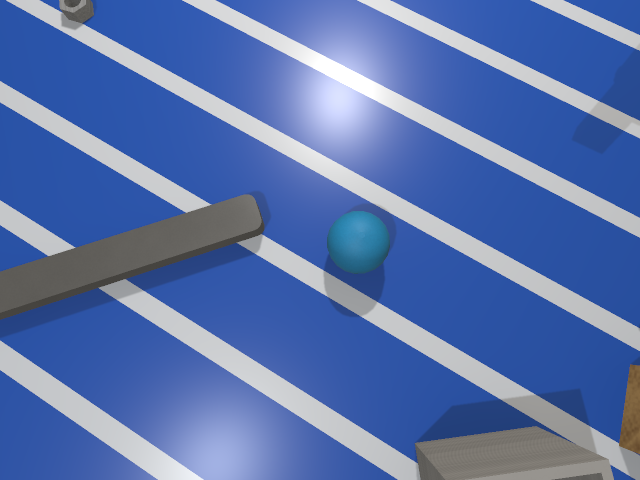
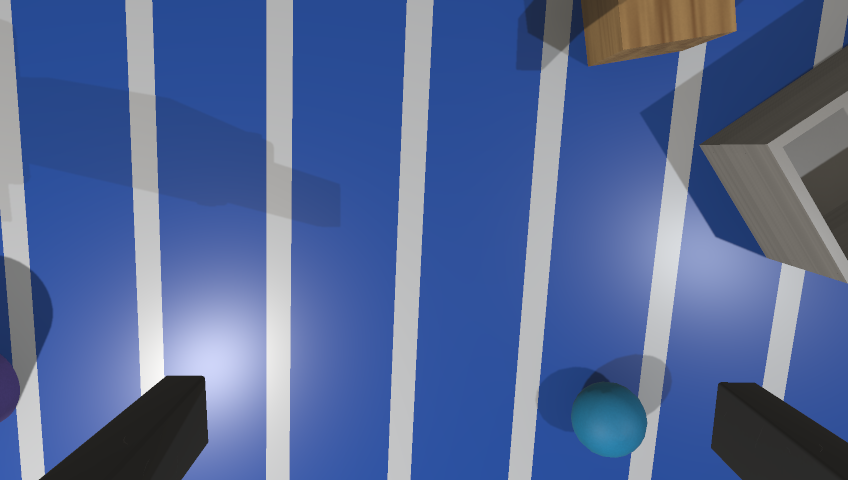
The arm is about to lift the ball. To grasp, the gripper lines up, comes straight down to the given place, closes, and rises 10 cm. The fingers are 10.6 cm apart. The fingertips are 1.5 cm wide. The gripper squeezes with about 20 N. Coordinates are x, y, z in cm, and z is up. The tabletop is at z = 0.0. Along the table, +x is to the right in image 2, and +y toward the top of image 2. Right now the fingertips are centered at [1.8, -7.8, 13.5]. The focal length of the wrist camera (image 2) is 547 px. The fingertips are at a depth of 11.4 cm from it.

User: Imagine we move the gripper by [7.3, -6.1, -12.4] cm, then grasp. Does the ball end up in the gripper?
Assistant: Yes.

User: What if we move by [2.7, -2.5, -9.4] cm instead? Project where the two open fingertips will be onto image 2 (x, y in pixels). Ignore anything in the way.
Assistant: [374, 355] and [648, 359]

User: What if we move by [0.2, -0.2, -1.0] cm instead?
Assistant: [234, 399] and [700, 405]

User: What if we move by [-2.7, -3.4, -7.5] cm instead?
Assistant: [216, 399] and [516, 402]

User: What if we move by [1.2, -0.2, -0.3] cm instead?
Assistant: [268, 413] and [761, 418]

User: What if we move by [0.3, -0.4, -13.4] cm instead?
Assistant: [326, 278] and [561, 281]

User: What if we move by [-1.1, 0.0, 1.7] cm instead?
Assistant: [104, 457] and [703, 463]
